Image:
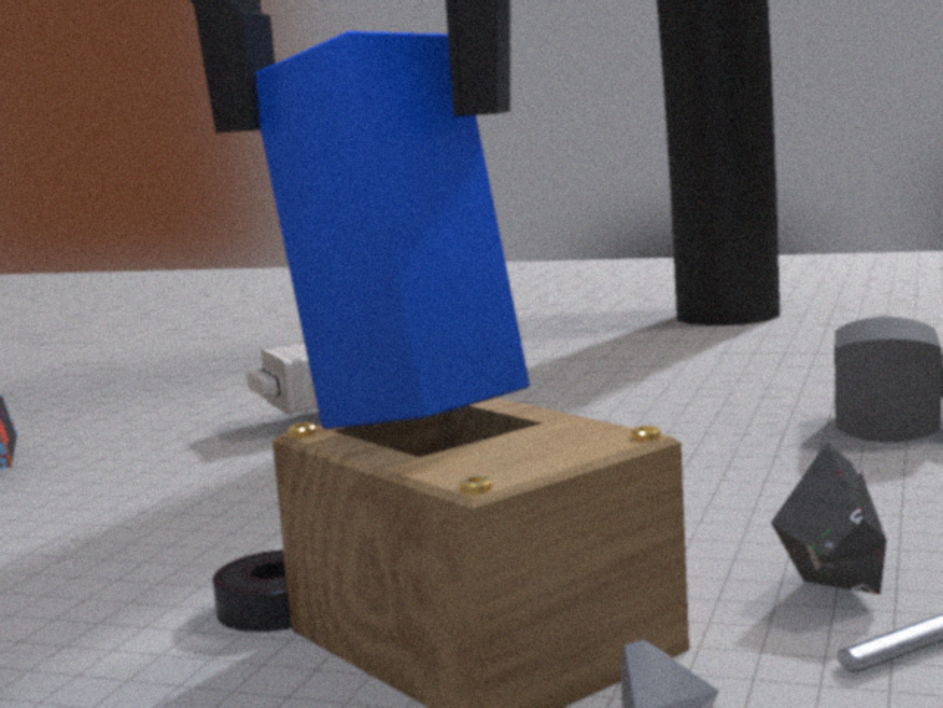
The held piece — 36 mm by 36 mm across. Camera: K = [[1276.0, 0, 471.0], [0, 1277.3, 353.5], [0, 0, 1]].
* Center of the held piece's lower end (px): (426, 409)
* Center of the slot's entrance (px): (436, 427)
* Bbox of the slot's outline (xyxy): [332, 401, 543, 457]
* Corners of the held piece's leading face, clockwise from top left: (326, 429), (426, 402), (527, 388), (426, 417)
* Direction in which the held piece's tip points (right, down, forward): [0.20, 0.98, 0.04]
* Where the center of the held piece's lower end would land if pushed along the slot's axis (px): (428, 429)

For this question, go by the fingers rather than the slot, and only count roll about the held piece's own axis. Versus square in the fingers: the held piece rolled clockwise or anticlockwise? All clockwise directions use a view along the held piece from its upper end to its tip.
Clockwise

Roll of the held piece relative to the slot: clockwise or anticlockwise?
Anticlockwise

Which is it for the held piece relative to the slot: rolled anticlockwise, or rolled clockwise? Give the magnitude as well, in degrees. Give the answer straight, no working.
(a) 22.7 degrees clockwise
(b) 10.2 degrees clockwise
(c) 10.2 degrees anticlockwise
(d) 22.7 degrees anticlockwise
c

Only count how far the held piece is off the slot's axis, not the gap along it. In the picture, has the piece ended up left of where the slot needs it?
Yes

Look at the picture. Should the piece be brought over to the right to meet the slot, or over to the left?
right

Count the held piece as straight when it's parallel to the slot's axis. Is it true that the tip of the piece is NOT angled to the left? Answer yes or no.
yes

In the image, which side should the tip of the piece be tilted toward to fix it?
Left

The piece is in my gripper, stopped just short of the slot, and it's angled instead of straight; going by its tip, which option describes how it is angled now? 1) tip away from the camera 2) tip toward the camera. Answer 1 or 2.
2

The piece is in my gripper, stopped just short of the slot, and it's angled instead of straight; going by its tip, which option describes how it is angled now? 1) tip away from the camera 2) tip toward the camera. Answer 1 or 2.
2

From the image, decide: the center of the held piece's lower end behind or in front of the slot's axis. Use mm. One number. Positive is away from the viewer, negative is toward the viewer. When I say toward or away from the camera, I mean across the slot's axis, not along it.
-1.6

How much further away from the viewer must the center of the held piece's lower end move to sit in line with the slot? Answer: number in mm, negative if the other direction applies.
1.6
